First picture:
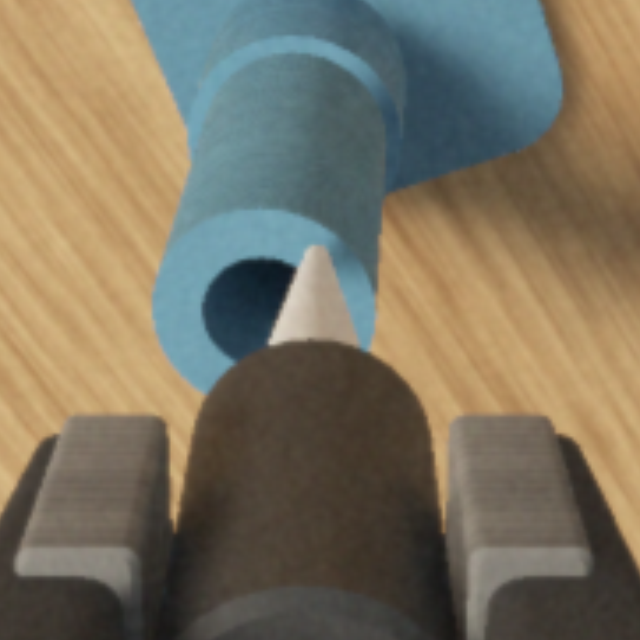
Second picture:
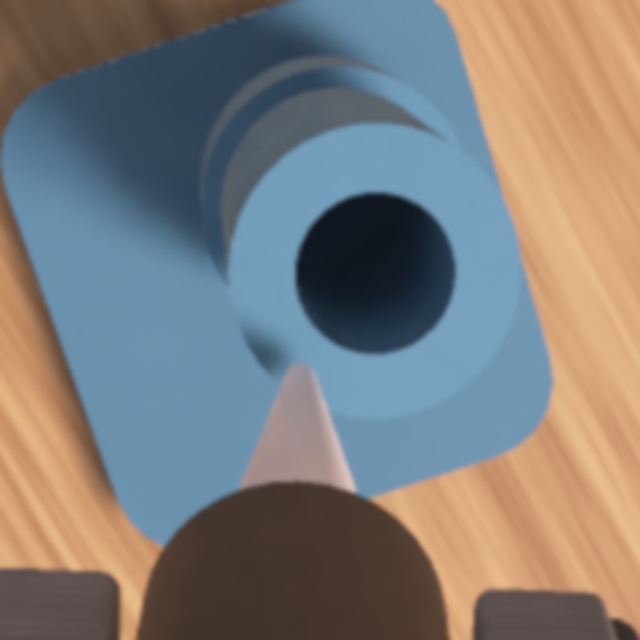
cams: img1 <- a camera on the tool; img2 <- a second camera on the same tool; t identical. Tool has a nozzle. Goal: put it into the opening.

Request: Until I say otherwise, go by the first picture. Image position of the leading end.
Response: [317, 256]
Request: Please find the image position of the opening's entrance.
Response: [263, 314]
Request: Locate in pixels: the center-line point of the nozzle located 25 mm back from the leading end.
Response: [314, 344]
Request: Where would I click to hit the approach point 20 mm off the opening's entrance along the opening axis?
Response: [246, 410]
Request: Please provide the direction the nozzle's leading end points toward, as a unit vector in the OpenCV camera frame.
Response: [0.00, -0.42, 0.91]
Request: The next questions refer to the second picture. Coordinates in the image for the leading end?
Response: [300, 378]
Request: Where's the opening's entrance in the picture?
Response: [375, 274]
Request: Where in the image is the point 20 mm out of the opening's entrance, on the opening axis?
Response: [397, 313]
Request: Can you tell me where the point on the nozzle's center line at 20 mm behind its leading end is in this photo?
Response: [298, 464]
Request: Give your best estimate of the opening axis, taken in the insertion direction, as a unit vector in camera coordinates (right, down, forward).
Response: [-0.05, -0.31, 0.95]
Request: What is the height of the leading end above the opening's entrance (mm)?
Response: 3.0
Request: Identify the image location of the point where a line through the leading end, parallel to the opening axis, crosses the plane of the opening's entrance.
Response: [298, 371]
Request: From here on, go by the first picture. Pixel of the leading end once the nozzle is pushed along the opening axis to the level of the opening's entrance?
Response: [318, 243]
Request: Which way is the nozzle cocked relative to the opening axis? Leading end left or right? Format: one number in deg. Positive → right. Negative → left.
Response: -1.6
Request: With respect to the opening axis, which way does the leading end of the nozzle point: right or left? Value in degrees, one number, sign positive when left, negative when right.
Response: 1.6
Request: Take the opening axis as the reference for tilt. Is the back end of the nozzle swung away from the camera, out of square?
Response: No
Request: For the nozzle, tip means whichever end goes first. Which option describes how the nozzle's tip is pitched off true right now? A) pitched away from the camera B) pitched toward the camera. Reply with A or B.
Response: A
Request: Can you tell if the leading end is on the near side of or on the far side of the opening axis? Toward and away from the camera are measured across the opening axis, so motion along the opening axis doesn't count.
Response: Near side
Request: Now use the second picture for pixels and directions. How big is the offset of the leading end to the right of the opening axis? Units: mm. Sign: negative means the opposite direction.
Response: -6.1
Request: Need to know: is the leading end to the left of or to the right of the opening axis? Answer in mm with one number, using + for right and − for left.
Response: -6.1
